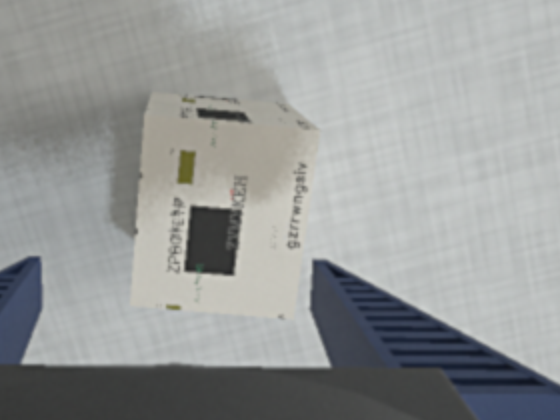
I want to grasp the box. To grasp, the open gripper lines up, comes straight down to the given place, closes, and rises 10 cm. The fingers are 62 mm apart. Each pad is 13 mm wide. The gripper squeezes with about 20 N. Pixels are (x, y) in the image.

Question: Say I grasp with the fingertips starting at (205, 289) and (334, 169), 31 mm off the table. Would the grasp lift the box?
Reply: No.
